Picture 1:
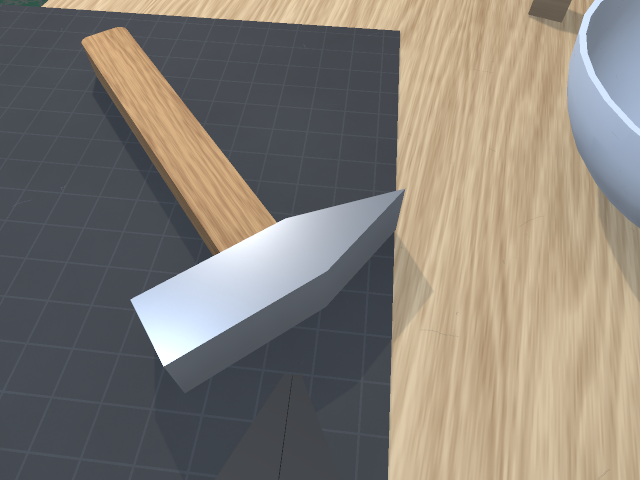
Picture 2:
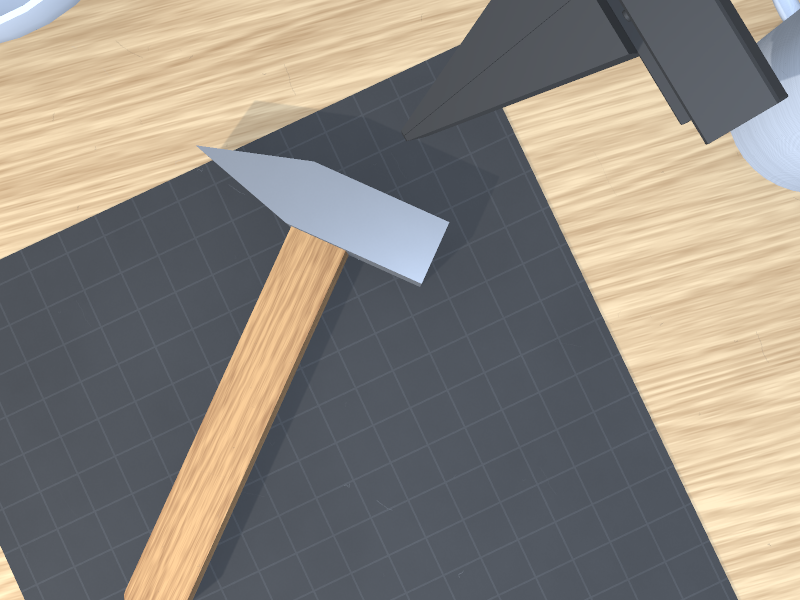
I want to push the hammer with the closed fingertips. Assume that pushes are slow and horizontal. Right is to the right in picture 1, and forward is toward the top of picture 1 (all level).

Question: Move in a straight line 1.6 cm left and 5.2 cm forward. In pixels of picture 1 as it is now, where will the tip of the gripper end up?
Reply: [258, 266]

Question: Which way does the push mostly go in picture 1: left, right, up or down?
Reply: up

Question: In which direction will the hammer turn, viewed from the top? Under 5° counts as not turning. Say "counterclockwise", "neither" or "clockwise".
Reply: neither

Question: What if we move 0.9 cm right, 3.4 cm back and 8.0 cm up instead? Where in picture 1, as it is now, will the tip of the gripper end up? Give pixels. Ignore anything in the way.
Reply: [316, 455]
